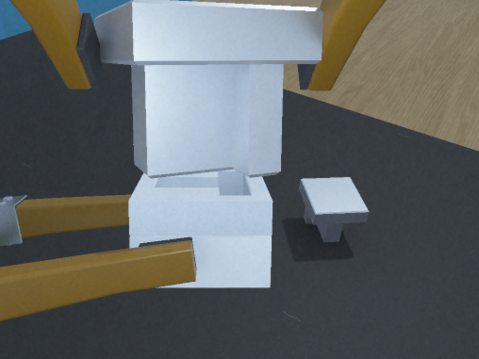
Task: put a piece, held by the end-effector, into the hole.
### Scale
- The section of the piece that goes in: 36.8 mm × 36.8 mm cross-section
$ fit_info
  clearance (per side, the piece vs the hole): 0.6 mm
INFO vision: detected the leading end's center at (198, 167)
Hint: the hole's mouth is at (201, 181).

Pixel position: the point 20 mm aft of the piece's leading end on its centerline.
(198, 103)

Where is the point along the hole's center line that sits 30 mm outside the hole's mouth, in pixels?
(201, 110)

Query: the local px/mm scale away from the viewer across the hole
0.7

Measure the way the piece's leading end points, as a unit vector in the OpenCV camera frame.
[0.00, 0.99, 0.17]

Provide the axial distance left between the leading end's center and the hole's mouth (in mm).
17.9

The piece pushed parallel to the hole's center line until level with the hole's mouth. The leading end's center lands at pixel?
(198, 222)

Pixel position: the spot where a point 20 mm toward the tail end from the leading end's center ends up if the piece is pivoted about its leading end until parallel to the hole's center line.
(198, 103)

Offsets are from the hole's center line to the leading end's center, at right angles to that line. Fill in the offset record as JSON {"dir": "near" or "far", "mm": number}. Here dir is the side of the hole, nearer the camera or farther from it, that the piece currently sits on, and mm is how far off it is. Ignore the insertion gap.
{"dir": "near", "mm": 47.3}

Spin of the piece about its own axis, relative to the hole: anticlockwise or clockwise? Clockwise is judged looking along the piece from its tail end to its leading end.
Anticlockwise

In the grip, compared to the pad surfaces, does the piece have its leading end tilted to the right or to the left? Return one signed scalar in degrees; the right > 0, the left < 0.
+1
